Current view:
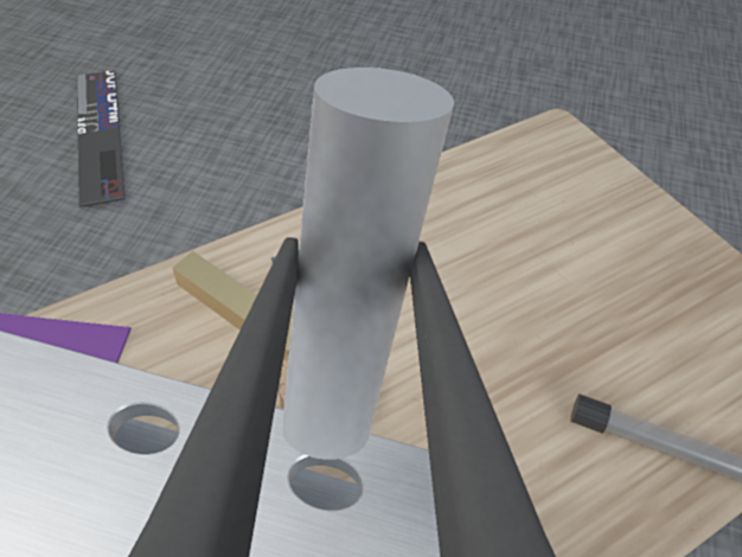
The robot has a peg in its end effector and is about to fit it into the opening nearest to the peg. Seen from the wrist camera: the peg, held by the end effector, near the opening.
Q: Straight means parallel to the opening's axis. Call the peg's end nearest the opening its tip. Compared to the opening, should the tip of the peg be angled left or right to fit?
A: Right.
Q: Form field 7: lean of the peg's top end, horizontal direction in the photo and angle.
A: Right, 6°
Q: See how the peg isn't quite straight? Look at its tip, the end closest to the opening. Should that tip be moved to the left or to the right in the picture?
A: Right
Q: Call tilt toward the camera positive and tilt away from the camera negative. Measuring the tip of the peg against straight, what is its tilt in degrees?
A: +6°
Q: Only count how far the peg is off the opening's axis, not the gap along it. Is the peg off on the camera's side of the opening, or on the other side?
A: the camera's side
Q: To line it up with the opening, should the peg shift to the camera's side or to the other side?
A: the other side
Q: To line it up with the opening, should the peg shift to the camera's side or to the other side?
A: the other side
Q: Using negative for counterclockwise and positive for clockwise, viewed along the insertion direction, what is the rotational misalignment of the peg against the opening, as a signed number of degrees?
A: -14°
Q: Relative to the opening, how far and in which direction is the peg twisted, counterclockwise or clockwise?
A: It's twisted 14° counterclockwise.
